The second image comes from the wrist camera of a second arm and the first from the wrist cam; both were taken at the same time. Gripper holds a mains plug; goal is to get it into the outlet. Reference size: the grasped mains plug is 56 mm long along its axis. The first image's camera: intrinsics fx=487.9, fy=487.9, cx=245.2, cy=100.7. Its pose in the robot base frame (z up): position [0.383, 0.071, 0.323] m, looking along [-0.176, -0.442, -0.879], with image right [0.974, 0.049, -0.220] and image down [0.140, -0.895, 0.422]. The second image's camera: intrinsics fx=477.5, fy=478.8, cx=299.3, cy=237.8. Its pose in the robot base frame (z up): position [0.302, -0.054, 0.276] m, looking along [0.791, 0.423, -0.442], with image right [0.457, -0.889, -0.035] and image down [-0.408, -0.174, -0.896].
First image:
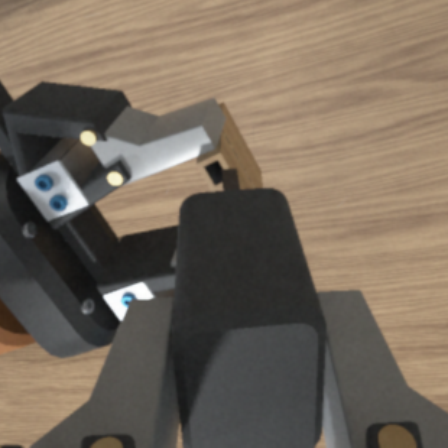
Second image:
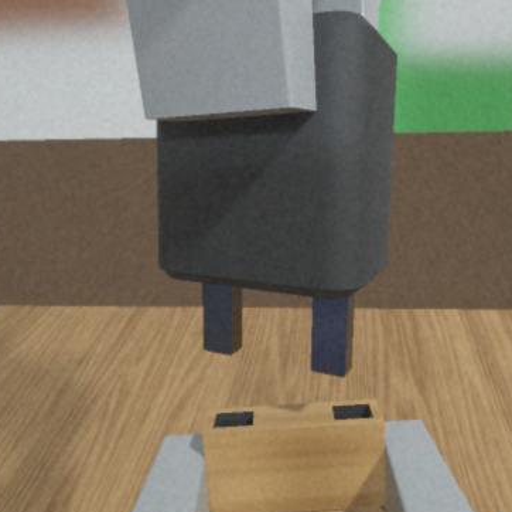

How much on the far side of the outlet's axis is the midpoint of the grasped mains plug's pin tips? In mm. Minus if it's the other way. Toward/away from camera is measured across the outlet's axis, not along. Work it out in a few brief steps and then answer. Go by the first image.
The first image: leading end at (231, 212), outlet at (233, 202)
The second image: leading end at (274, 360), outlet at (293, 415)
Let g be the gap along the axis, d the offset away from the first image's camera, and s the offset to the right in the first image
s ≈ -0.7 mm
In the first image it looks 2.8 mm out along the axis: 0.51 g + 0.86 d = 2.8
In the second image it looks 9.6 mm out along the axis: 0.86 g - 0.24 d + 0.46 s = 9.6
Solving: g = 10.7 mm, d = -3.1 mm
Answer: -3.1

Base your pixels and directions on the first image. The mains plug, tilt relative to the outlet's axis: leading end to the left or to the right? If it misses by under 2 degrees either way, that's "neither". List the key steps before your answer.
Leading end at (231, 212)
50 mm back along its center line: (249, 370)
If it were straight, that would be at (230, 362)
The difference has a component of 19.3 px to the right
At about 5.54 px/mm, that's 19.3 / 5.54 = 3.5 mm
Its back end leans asin(3.5 / 50) = 4° that way, so its leading end points to the left
Answer: Left

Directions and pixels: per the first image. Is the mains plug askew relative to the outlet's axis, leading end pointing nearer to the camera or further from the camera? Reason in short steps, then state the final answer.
Leading end at (231, 212)
50 mm back along its center line: (249, 370)
If it were straight, that would be at (230, 362)
The difference has a component of 9.1 px further from the camera
At about 4.28 px/mm, that's 9.1 / 4.28 = 2.1 mm
Its back end leans asin(2.1 / 50) = 2° that way, so its leading end points nearer to the camera
Answer: Nearer

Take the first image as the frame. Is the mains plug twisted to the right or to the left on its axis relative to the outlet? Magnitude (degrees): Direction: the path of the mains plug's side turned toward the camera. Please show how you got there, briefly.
Across its leading end, its midline runs from (224, 213) to (238, 212)
Matched to the outlet, that would run from (224, 215) to (237, 209)
So it's rolled about 25° to the right
Answer: 25 degrees right
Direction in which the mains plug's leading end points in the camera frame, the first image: [-0.09, -0.36, 0.93]
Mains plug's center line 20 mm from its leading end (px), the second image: (276, 252)
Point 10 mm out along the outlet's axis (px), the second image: (290, 365)
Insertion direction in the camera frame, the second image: [0.04, 0.98, 0.18]
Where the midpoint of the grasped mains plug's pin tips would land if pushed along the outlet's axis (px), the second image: (277, 414)
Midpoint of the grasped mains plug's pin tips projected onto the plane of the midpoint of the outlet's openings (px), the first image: (231, 193)
